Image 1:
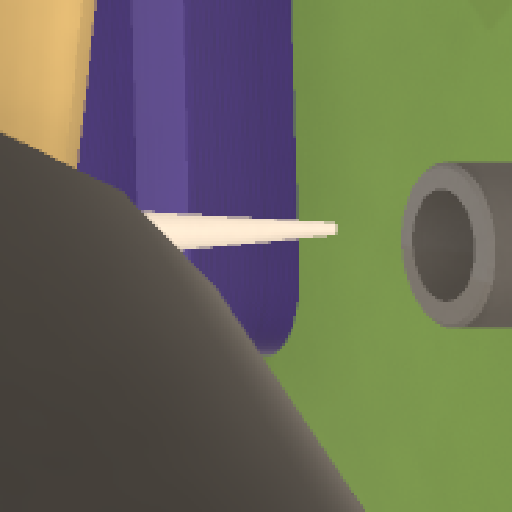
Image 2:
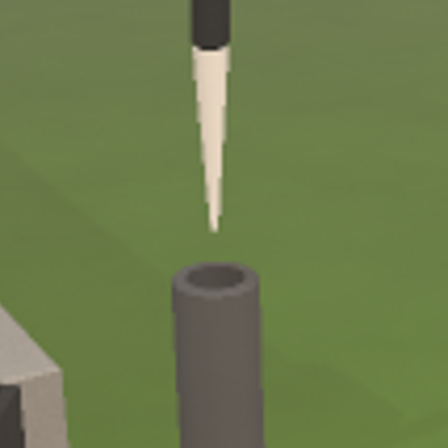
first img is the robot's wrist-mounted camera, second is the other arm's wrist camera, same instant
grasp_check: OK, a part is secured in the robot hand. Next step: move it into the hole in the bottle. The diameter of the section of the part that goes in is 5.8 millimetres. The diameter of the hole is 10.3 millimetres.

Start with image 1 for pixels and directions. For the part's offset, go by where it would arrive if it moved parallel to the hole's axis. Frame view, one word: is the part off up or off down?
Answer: up
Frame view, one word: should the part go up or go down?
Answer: down
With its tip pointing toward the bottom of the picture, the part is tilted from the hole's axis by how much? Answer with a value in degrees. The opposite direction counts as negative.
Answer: 0
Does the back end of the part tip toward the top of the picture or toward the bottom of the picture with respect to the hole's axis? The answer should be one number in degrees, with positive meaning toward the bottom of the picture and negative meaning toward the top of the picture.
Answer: 0
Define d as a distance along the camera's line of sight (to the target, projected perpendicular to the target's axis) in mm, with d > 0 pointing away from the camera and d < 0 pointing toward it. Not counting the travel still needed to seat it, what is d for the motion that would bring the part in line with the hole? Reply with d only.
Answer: -1.3
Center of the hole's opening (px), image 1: (442, 245)
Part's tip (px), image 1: (333, 228)
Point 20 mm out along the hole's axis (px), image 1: (227, 248)
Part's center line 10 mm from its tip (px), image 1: (226, 231)
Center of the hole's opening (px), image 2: (215, 277)
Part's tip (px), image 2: (214, 229)
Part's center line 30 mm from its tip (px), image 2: (210, 52)
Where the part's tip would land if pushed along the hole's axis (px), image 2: (216, 281)
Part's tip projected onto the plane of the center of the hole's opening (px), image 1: (434, 227)
